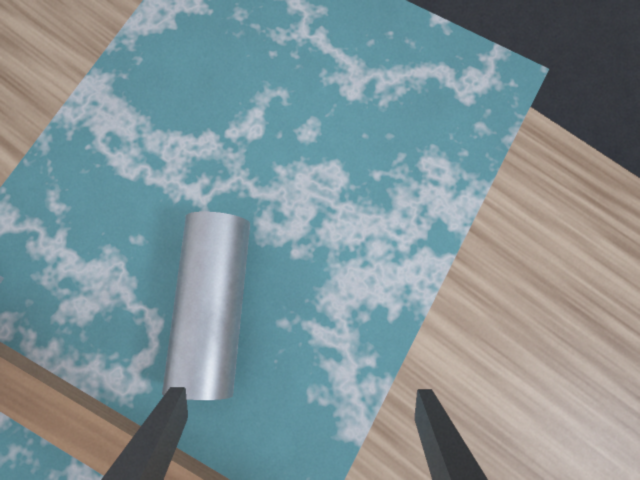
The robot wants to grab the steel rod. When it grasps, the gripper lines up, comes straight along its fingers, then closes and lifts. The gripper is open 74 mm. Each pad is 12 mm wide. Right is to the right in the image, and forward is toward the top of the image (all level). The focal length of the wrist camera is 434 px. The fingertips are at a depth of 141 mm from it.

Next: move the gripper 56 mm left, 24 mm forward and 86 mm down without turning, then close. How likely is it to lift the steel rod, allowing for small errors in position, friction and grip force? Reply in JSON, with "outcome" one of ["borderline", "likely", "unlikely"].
{"outcome": "unlikely"}

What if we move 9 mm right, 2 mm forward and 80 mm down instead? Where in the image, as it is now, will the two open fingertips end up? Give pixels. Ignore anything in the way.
(250, 372) and (397, 374)

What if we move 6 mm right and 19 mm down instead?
(217, 393) and (419, 395)

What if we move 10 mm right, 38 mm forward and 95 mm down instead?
(258, 303) and (391, 304)

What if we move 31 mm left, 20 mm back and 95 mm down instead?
(177, 414) and (318, 415)
